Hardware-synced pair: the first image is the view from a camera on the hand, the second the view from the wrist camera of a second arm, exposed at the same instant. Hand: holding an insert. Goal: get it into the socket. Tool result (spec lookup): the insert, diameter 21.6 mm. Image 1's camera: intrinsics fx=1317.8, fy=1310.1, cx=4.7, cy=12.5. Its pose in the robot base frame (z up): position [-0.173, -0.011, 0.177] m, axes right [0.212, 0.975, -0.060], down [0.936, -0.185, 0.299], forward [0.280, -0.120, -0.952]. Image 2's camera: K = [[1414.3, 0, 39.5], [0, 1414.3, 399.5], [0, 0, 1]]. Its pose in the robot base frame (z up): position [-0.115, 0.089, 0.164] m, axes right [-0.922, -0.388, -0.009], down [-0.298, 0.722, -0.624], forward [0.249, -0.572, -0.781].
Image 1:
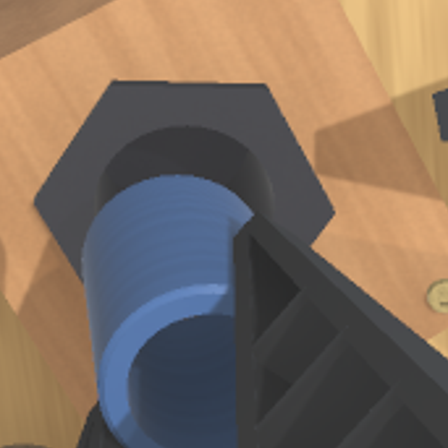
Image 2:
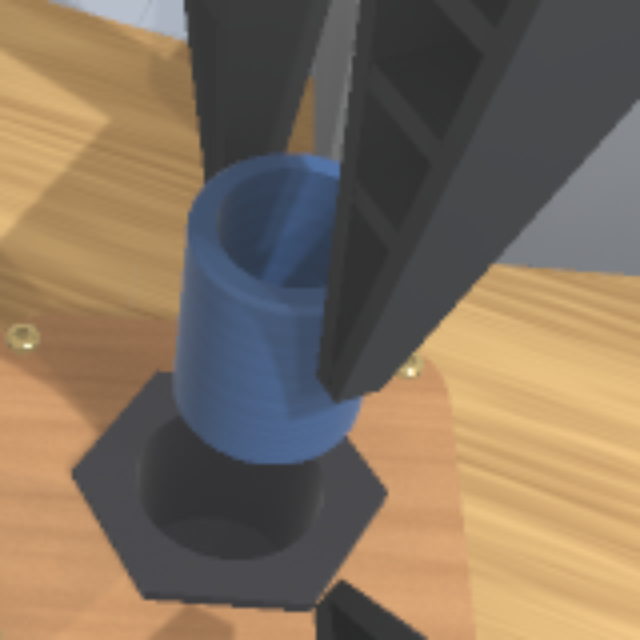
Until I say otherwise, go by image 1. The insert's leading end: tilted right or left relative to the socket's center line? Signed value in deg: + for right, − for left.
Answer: -4
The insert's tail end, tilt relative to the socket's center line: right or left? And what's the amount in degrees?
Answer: right, 4°
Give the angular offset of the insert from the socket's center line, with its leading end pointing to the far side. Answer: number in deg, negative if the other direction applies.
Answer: 1
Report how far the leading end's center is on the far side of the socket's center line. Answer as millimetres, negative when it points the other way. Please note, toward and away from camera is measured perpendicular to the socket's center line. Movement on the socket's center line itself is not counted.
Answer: -2.1
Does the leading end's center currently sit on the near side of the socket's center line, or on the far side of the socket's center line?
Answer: near side
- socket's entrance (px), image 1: (183, 208)
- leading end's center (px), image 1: (173, 259)
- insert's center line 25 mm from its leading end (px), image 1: (205, 374)
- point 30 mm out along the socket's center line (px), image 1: (202, 329)
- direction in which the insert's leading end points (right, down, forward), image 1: [0.00, -0.28, 0.96]
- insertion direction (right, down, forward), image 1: [0.06, -0.30, 0.95]
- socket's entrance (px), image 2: (229, 480)
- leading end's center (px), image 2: (267, 385)
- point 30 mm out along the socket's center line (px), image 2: (256, 318)
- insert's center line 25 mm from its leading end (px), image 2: (293, 241)
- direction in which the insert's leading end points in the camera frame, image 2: [0.02, 0.57, 0.82]
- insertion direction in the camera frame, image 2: [0.01, 0.62, 0.78]
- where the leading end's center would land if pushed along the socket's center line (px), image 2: (250, 473)
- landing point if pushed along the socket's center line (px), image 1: (165, 196)
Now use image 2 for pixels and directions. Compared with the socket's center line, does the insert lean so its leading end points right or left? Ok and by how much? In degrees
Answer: 0°
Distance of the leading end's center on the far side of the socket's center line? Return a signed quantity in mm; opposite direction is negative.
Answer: 1.6
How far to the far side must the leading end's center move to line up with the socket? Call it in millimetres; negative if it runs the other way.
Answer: -1.6
